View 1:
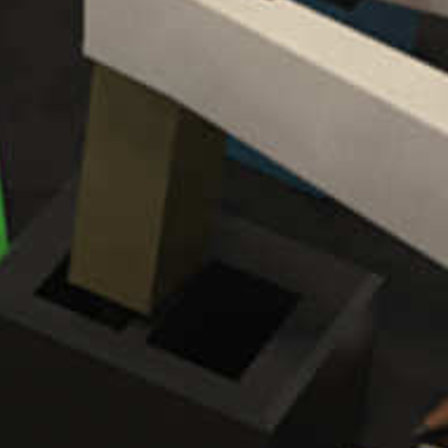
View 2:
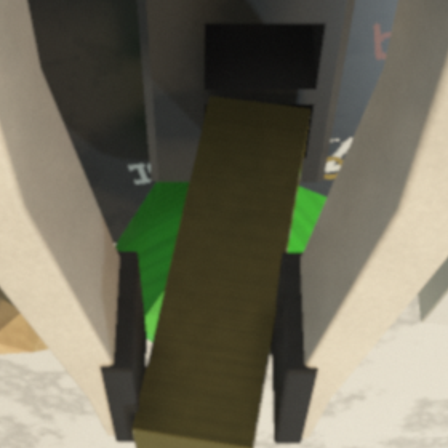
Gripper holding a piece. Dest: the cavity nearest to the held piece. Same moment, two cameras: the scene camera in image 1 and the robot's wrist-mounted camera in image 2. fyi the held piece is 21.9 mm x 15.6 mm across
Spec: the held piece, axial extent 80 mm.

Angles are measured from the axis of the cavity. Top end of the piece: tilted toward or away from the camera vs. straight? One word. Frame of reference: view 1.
away

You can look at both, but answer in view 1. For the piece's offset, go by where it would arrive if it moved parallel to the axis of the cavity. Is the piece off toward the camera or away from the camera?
toward the camera

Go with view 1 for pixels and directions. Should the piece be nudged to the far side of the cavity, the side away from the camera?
Yes

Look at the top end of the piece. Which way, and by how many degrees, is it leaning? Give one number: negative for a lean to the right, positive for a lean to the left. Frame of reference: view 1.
-4°

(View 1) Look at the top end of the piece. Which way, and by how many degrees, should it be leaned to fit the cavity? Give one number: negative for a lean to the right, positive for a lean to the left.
+4°

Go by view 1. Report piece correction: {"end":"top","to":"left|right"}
{"end":"top","to":"left"}

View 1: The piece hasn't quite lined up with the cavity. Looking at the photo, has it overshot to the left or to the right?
It has overshot to the right.
